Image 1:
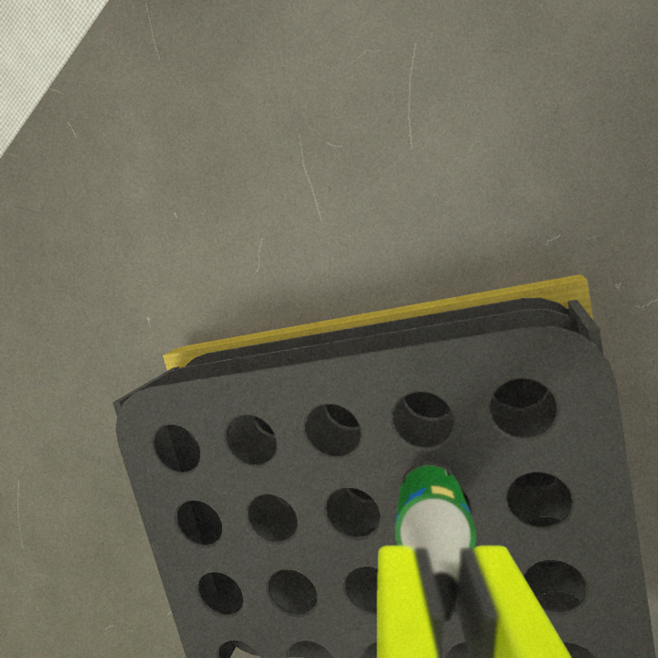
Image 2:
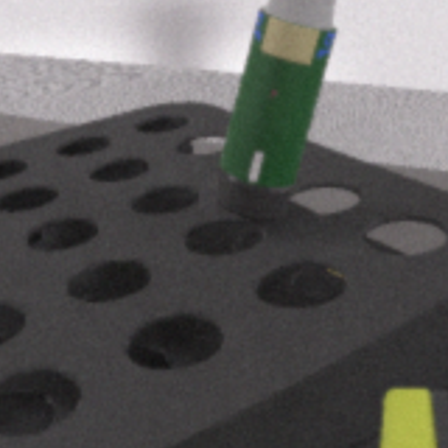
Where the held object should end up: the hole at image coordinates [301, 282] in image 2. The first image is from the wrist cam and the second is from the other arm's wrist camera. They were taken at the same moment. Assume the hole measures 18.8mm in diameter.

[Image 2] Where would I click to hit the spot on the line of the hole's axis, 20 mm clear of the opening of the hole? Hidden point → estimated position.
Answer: (292, 193)
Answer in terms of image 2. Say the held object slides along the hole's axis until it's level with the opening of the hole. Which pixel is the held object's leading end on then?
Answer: (251, 221)
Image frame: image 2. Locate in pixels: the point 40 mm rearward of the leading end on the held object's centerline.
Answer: (291, 44)
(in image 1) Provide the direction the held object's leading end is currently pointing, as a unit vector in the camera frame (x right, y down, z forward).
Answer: [0.15, 0.07, 0.99]
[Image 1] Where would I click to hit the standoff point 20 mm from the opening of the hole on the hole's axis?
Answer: (545, 540)
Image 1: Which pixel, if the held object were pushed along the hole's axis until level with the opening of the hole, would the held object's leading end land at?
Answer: (430, 483)
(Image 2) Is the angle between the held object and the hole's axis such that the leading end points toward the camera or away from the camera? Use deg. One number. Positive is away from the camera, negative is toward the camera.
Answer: 0
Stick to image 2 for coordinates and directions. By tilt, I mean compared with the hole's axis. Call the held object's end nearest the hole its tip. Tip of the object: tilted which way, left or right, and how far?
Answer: 19° to the left
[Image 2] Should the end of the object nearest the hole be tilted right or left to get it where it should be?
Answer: right
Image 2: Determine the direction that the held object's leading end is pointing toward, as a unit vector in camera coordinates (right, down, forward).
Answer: [-0.28, 0.93, 0.24]
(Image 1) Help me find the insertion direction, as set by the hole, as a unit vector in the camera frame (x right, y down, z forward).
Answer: [0.26, -0.24, 0.93]
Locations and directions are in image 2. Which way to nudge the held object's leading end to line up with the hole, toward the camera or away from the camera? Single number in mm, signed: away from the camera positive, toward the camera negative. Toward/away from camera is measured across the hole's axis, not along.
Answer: -31.2
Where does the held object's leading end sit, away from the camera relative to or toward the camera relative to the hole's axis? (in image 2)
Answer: Away
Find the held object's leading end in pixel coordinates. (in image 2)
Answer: (249, 204)
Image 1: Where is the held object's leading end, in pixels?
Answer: (429, 490)
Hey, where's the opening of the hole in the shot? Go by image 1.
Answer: (539, 501)
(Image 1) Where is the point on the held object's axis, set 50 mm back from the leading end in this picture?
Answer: (435, 538)
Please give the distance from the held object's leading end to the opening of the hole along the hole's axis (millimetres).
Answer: 4.5 mm
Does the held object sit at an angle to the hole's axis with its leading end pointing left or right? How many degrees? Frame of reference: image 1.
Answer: Left, 7°
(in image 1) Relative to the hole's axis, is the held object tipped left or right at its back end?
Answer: Right
